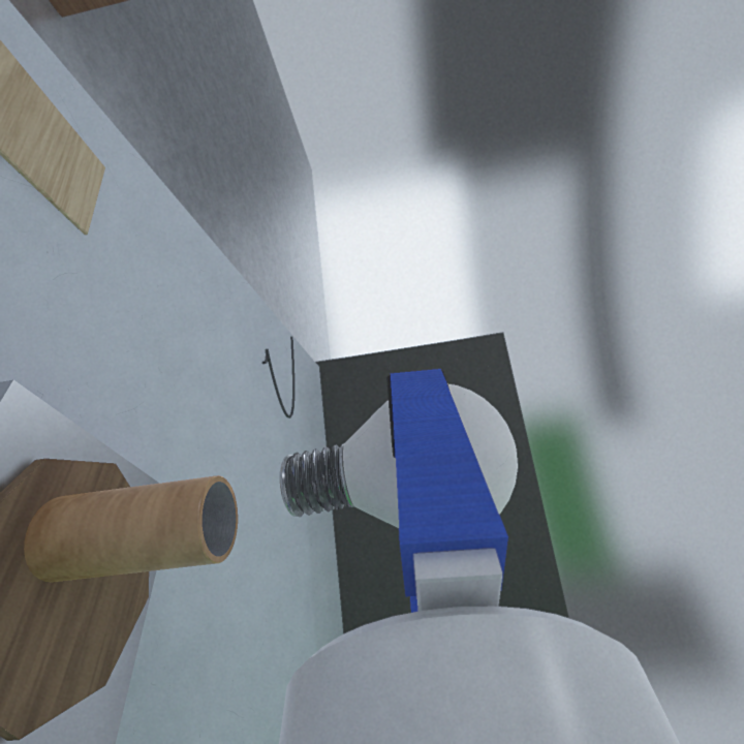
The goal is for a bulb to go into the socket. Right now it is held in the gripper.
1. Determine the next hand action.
Tilt the bulb's tail end 2.8° toward the bottom of the picture and 2.8° away from the viewer, pivoting on its leading end. Shift the bulb 9.0 mm toward the bottom of the picture and 11.3 mm toward the viewer. Then guide it straight in.
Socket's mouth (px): (220, 517)
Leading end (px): (290, 485)
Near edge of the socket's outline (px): (202, 521)
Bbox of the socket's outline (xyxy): [202, 481, 235, 556]
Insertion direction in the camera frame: [-0.98, 0.15, 0.09]
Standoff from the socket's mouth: 25.0 mm
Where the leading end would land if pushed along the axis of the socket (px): (232, 492)
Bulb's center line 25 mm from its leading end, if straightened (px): (350, 477)
